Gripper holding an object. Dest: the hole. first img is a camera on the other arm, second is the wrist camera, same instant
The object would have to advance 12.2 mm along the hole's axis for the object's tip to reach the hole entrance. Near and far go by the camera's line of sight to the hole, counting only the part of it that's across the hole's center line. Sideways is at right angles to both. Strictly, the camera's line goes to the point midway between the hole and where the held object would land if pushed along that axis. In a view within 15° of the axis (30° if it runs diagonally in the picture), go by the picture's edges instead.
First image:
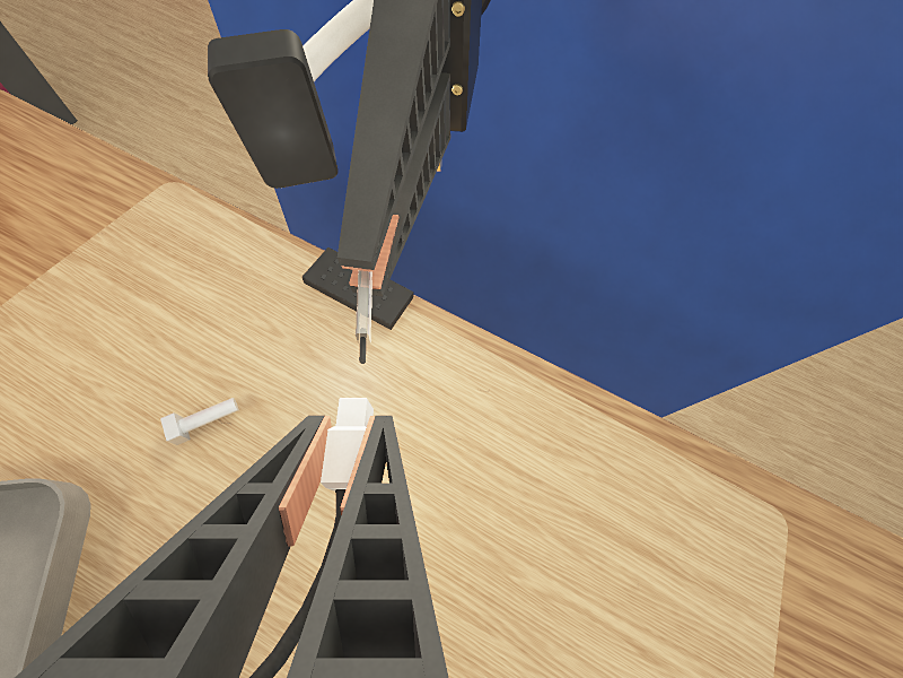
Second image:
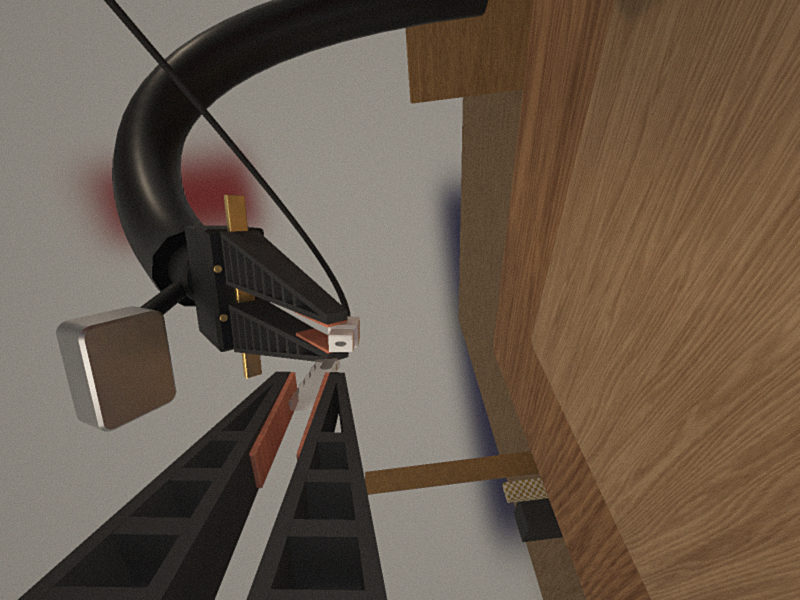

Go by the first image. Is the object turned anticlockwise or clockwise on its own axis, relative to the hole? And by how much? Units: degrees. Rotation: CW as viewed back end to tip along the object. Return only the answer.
5 degrees anticlockwise

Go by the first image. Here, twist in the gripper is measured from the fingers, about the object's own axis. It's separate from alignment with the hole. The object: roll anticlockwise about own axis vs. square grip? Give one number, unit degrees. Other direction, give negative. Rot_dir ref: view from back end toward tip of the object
5

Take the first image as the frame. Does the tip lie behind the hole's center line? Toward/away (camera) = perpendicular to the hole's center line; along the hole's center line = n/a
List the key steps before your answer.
The first image: tip at (362, 361), hole at (357, 402)
The second image: tip at (331, 357), hole at (340, 343)
Let g be the gap along the axis, d the offset away from the first image's camera, and s the offset to the right in the first image
s ≈ 0.2 mm
In the first image it looks 12.3 mm out along the axis: 0.96 g - 0.29 d = 12.3
In the second image it looks -1.7 mm across the axis (right is positive): 0.84 d + 0.54 s = -1.7
Solving: g = 12.2 mm, d = -2.2 mm
So: no
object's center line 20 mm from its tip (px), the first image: (364, 303)
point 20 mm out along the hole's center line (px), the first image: (364, 341)
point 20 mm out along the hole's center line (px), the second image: (334, 363)
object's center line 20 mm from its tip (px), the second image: (319, 378)
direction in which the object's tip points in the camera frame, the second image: [0.02, -0.20, 0.98]
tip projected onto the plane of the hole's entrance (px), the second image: (336, 345)
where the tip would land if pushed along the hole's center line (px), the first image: (358, 400)

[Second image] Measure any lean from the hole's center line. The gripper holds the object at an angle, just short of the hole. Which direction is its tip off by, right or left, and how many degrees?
Right, 4 degrees

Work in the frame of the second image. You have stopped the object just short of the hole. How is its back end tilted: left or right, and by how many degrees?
Left, 4°
